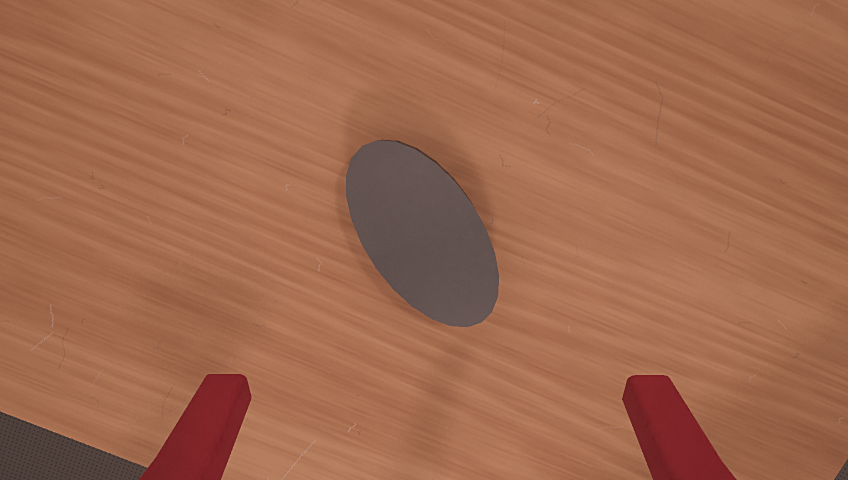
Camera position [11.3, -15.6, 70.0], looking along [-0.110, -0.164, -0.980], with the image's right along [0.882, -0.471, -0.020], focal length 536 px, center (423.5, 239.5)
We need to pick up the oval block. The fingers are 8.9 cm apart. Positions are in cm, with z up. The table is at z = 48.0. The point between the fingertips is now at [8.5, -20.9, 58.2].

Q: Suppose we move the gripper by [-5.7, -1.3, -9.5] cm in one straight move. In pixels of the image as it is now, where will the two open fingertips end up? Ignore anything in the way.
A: [227, 366] and [434, 366]

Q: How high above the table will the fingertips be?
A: 0.7 cm

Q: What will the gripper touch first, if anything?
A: Nothing

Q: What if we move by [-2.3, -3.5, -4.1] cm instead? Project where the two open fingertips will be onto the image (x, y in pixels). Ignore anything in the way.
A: [287, 447] and [558, 448]

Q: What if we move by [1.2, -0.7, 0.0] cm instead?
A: [308, 389] and [685, 391]

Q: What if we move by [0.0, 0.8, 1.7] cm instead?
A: [200, 393] and [636, 395]

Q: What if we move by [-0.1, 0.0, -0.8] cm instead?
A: [257, 375] and [610, 376]

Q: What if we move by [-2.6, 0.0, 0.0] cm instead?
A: [160, 433] and [526, 435]
